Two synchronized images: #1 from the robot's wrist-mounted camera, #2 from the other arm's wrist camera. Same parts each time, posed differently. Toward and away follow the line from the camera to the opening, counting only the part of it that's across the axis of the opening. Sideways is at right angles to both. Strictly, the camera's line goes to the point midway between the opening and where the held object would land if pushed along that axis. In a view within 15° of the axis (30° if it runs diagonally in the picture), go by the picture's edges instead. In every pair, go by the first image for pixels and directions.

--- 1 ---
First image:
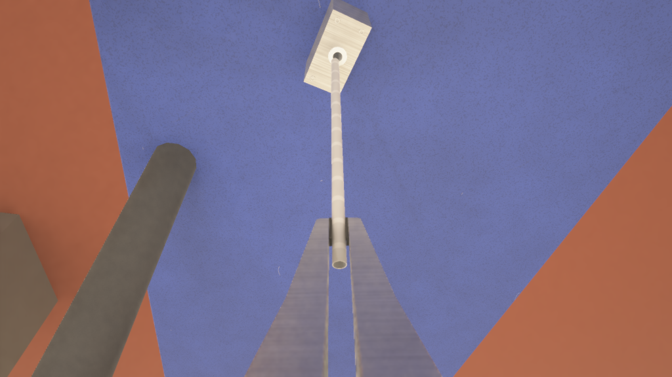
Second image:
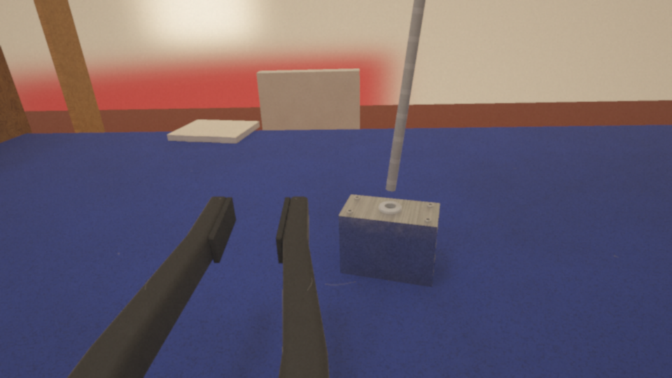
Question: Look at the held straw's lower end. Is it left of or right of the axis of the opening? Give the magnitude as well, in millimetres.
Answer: left, 2.0 mm
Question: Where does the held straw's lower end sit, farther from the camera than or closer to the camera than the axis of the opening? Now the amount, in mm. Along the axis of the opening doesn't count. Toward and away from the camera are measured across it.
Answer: closer, 0.8 mm
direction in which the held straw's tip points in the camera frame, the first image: [-0.01, -0.70, 0.71]

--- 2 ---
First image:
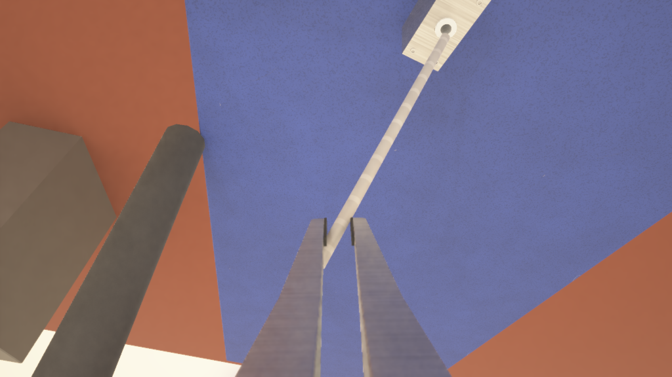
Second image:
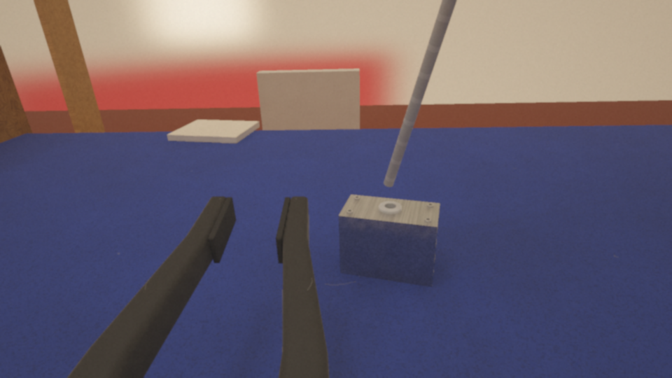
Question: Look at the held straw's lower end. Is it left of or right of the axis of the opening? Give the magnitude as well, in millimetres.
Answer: left, 1.2 mm
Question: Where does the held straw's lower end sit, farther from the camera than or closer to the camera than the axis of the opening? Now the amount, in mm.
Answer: closer, 2.8 mm
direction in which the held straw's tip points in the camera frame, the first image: [0.45, -0.74, 0.50]

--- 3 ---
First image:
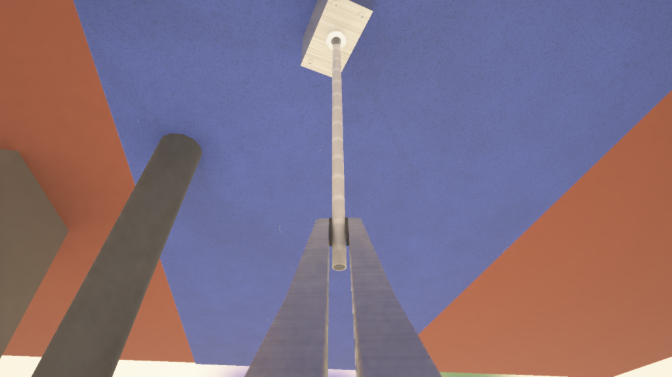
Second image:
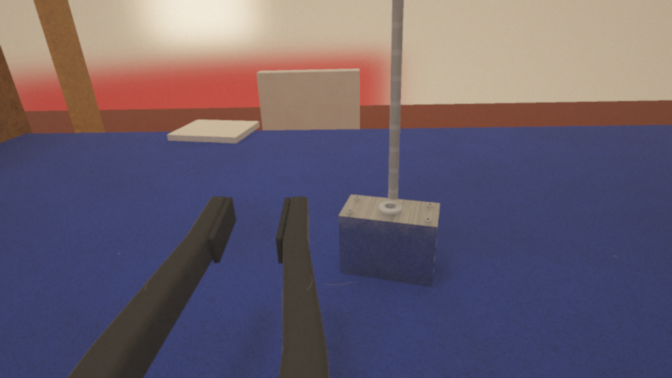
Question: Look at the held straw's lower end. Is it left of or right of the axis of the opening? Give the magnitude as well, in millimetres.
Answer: 0.0 mm
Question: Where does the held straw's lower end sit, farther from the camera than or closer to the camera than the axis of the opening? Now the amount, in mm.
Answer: farther, 1.5 mm
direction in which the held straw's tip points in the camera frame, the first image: [0.00, -0.75, 0.66]

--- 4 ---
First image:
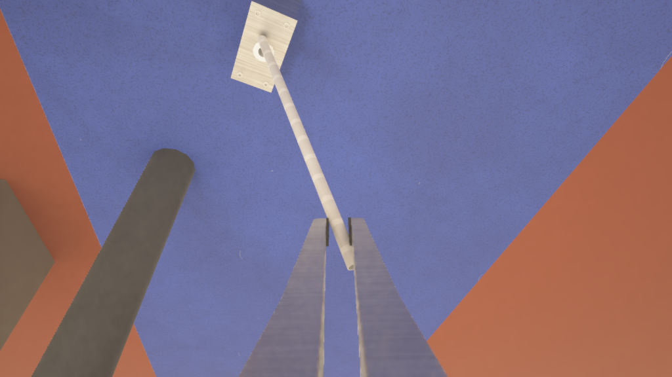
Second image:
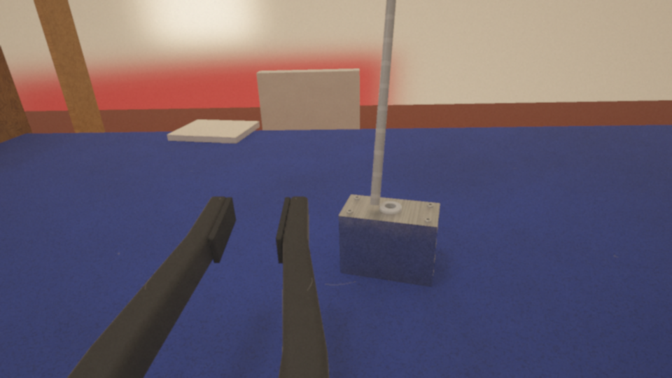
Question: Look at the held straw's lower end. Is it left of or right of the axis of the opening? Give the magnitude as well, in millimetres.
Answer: left, 3.2 mm
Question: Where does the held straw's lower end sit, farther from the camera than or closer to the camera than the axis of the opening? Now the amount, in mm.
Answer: closer, 9.0 mm
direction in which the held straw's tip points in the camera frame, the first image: [-0.33, -0.75, 0.57]

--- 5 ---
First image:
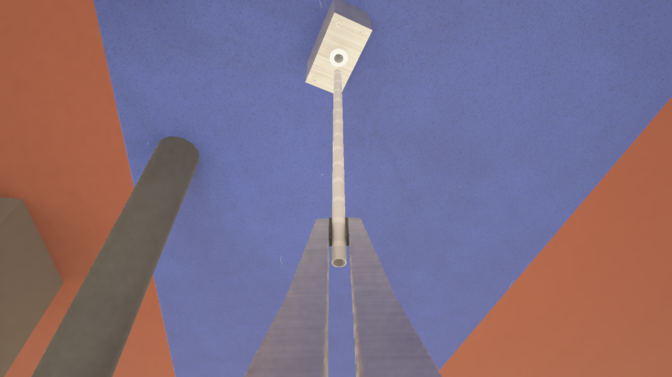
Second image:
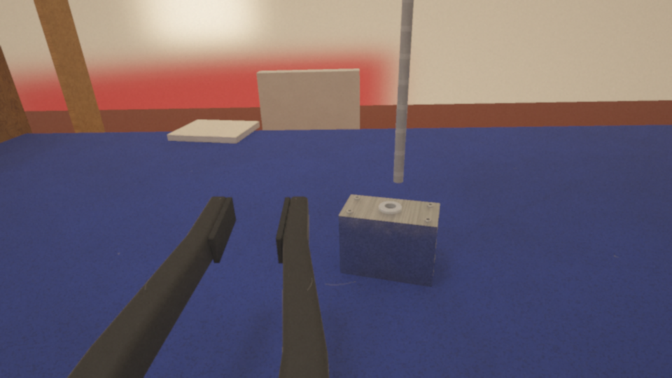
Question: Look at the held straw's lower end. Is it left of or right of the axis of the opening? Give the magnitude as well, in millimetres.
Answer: left, 1.3 mm
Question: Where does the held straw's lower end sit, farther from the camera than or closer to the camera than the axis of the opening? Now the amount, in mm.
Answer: farther, 3.9 mm
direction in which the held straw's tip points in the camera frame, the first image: [0.00, -0.66, 0.75]

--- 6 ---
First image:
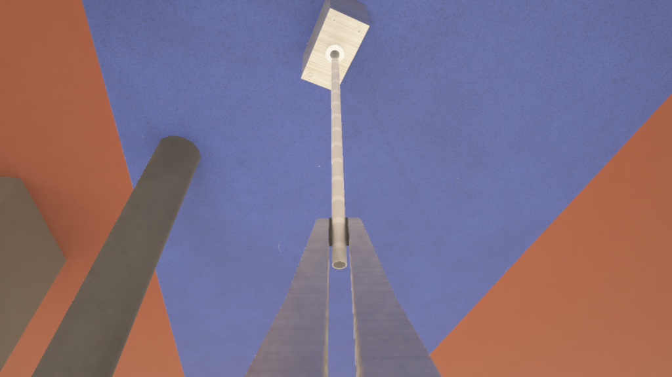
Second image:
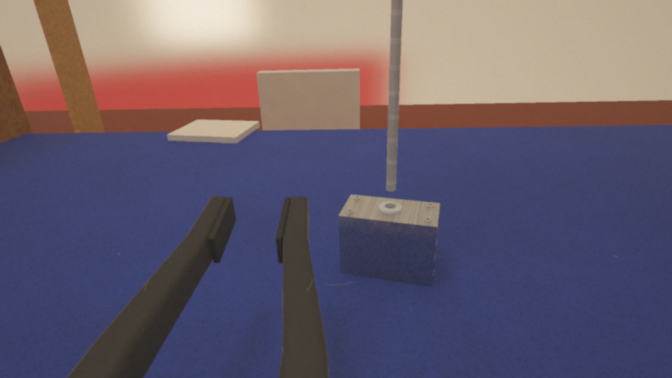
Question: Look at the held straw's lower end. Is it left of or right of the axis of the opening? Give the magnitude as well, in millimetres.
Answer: 0.0 mm
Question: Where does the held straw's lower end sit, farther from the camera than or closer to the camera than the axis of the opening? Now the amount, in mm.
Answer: 0.0 mm
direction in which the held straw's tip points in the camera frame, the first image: [-0.01, -0.70, 0.71]
